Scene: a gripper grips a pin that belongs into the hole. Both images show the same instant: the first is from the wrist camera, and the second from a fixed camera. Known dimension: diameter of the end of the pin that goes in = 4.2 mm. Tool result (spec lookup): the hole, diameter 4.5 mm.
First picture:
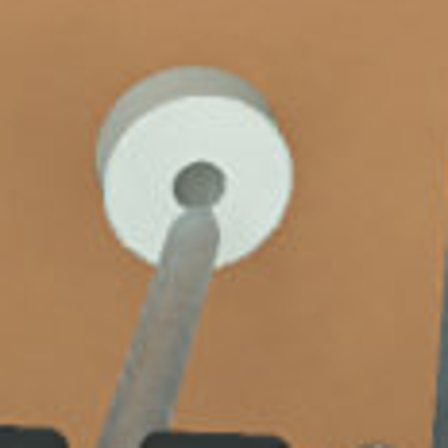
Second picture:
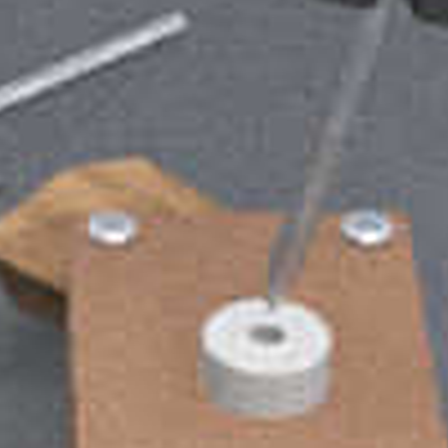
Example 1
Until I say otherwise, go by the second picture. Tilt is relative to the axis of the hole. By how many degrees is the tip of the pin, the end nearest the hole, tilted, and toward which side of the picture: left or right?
15° to the left
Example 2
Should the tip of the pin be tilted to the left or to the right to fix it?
The tip should be tilted to the right.
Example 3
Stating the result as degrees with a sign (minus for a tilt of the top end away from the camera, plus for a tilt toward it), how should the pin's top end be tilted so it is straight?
+2°
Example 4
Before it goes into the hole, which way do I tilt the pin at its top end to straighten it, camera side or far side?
Camera side
